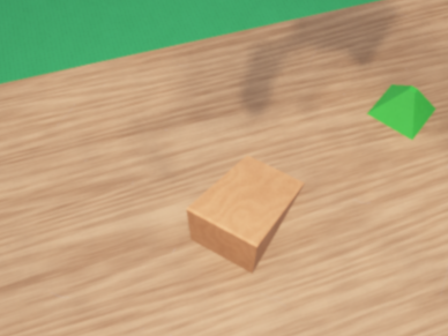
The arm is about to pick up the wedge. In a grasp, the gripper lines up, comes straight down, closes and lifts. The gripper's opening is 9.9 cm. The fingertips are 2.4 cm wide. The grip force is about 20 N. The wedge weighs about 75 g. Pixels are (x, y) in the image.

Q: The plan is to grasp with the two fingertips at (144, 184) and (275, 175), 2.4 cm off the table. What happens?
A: It slips out of the fingers as they lift.
